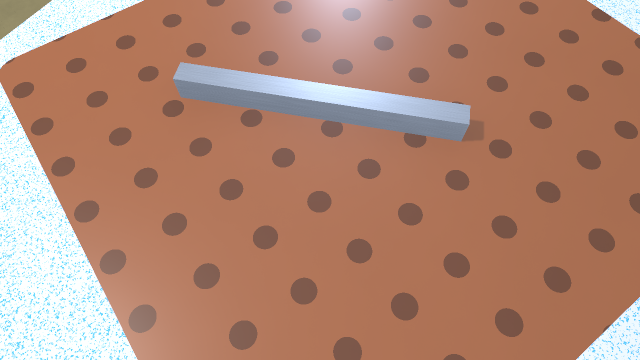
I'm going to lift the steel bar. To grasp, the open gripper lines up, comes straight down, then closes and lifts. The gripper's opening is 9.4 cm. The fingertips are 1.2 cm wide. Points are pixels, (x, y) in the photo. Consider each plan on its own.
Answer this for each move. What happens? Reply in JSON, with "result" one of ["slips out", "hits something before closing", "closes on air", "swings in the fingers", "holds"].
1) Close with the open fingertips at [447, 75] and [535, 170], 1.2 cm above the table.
{"result": "closes on air"}
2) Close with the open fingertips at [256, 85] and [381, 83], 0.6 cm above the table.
{"result": "hits something before closing"}
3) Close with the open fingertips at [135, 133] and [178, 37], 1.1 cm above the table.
{"result": "closes on air"}
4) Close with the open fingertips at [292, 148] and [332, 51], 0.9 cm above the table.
{"result": "holds"}
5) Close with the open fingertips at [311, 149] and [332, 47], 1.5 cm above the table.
{"result": "holds"}
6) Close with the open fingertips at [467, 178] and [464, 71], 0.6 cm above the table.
{"result": "swings in the fingers"}
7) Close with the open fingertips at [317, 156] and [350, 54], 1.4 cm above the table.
{"result": "holds"}
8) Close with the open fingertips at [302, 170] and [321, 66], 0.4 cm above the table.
{"result": "holds"}
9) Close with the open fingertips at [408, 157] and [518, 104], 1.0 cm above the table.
{"result": "slips out"}
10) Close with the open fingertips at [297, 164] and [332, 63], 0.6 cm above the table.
{"result": "holds"}
